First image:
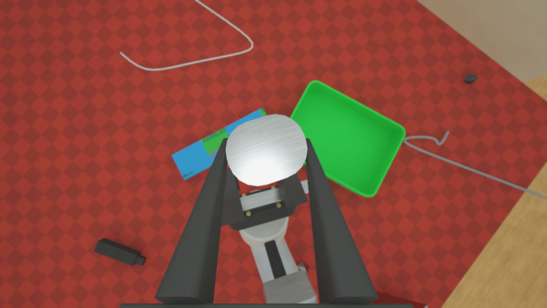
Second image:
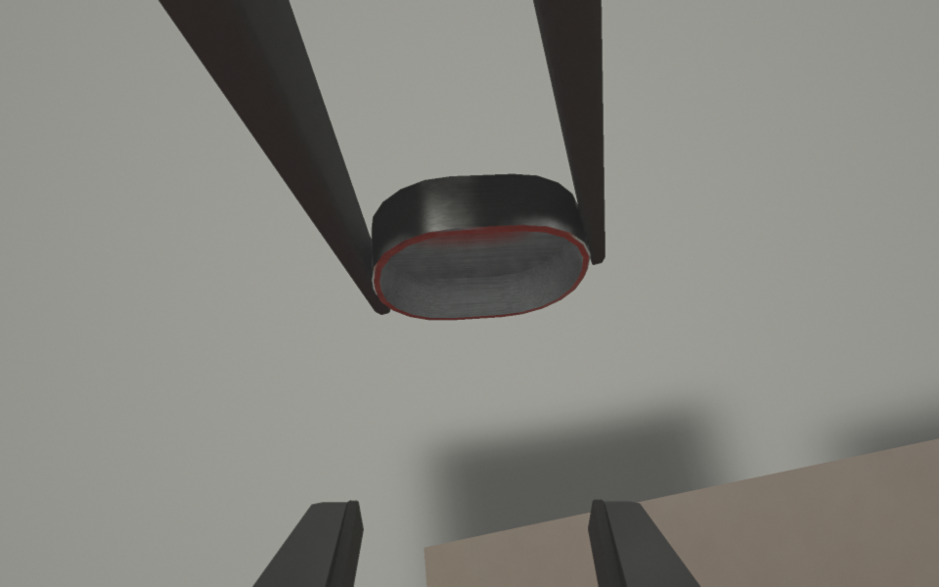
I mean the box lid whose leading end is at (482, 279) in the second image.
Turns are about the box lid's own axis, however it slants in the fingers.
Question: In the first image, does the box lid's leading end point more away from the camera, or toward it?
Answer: Away
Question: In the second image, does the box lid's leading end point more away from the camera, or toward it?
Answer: Toward
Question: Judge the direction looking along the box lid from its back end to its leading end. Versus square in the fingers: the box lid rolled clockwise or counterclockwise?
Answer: Counterclockwise
